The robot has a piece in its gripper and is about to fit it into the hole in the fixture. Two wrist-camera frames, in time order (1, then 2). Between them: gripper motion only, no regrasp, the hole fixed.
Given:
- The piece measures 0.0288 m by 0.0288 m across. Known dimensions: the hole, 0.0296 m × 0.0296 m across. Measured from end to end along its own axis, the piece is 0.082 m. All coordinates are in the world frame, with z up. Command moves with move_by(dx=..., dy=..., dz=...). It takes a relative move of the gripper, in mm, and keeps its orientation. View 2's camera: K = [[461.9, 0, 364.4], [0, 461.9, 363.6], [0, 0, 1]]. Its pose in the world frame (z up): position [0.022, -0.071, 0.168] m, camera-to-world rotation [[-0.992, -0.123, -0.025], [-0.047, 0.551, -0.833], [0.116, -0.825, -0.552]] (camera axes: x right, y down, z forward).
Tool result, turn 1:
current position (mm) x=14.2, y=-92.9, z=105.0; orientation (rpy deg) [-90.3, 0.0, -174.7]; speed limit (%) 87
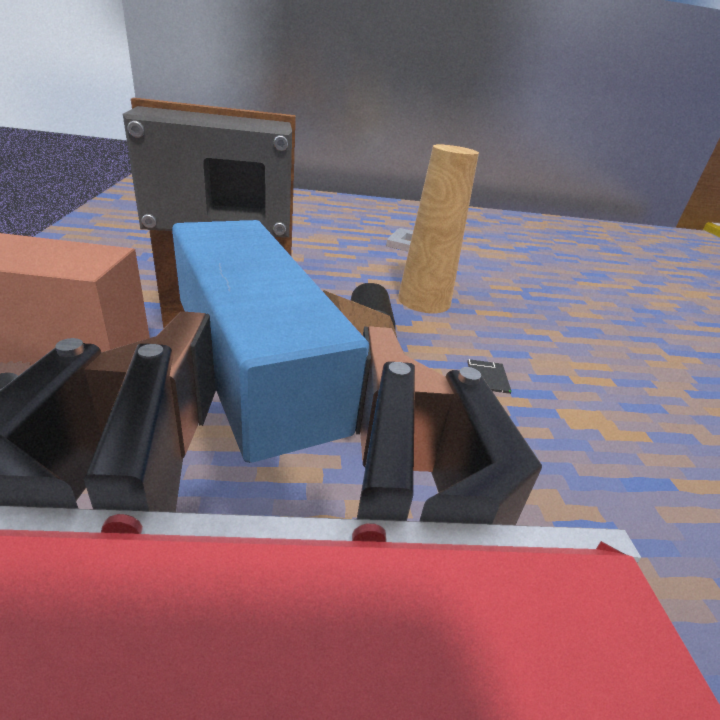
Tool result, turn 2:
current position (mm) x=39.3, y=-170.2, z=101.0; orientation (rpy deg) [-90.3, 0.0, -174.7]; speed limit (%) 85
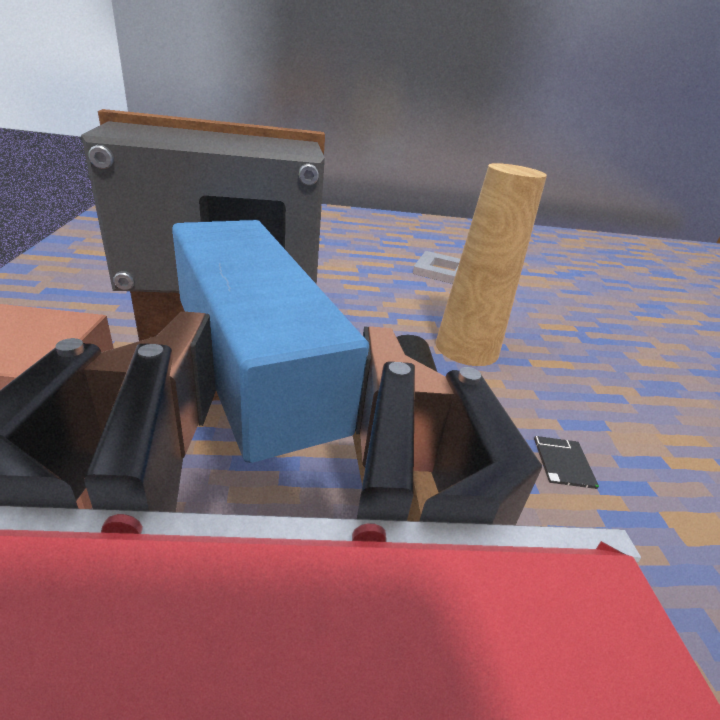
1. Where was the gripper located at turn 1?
x=14.2, y=-92.9, z=105.0
